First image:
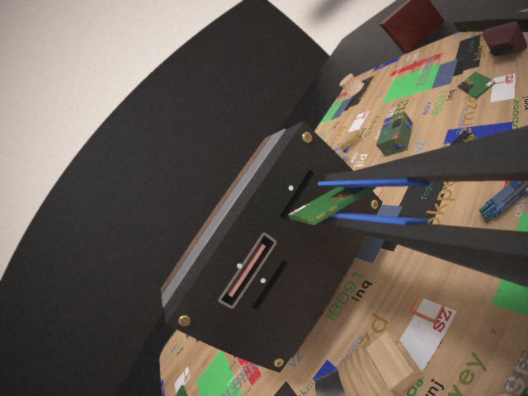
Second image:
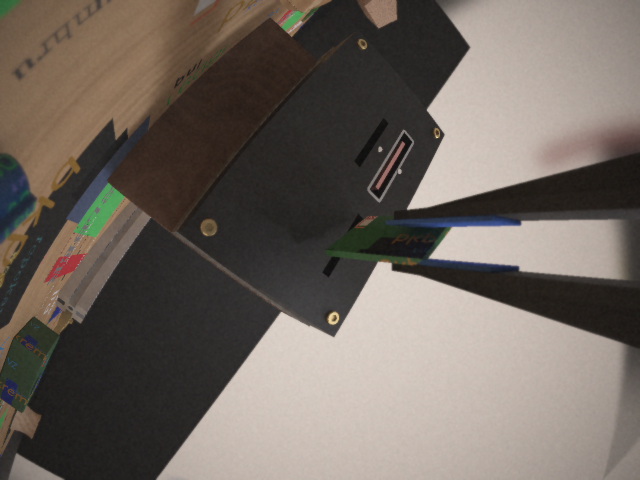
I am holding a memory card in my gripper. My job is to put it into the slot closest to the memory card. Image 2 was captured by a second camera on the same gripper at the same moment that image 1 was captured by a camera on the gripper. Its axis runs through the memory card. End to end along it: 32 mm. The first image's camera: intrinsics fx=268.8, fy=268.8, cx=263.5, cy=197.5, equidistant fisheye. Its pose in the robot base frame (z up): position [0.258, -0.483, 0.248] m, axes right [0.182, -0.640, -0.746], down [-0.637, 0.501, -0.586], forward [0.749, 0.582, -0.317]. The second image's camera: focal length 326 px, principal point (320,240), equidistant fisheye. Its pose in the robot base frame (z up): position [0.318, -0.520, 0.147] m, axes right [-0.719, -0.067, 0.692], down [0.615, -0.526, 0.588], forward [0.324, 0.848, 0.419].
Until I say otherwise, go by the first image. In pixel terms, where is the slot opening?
(297,194)
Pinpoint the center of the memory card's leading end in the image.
(313,202)
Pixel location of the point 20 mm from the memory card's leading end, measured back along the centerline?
(331,202)
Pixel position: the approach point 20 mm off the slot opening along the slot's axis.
(324,194)
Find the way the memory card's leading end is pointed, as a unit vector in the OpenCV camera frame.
[-0.13, 0.02, 0.99]
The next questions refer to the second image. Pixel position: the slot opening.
(343,244)
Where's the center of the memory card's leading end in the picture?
(348,234)
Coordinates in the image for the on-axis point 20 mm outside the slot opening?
(381,247)
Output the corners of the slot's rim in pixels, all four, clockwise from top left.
(358,213), (363,219), (328,277), (322,272)
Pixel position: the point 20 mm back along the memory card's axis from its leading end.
(402,237)
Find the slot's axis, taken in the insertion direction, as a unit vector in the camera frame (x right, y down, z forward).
[-0.50, -0.02, 0.86]
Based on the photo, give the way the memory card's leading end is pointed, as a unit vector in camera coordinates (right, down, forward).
[-0.71, -0.05, 0.70]
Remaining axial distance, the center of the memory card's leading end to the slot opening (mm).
7.6 mm
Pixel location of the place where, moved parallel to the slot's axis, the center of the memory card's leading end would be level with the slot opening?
(336,234)
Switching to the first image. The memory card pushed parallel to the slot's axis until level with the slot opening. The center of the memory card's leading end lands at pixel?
(304,202)
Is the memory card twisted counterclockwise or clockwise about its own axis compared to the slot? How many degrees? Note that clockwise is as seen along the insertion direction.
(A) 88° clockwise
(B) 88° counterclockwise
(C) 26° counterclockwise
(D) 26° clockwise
D
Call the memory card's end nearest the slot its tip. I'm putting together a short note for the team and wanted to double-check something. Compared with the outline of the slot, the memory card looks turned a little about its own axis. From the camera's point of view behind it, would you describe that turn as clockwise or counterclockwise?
Clockwise
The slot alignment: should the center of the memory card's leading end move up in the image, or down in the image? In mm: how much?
3.6 mm up
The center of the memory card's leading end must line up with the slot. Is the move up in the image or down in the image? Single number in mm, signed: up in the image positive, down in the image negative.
3.6
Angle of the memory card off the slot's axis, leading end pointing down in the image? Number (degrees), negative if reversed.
1
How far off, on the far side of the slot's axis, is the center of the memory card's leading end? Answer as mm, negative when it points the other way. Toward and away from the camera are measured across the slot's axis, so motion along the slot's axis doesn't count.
3.4
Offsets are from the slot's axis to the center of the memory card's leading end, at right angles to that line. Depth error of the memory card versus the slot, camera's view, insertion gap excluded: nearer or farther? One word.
farther
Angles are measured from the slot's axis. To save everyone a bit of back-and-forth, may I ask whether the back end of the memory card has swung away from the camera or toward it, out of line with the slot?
Toward
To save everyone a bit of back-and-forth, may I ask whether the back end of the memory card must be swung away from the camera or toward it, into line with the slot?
Away
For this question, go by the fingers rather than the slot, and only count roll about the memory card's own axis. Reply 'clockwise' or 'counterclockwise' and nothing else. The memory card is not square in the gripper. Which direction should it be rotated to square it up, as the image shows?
clockwise
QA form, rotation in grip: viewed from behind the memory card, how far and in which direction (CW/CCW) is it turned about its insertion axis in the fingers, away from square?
30° CCW
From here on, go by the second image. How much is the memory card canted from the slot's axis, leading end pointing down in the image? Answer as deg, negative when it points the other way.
-1
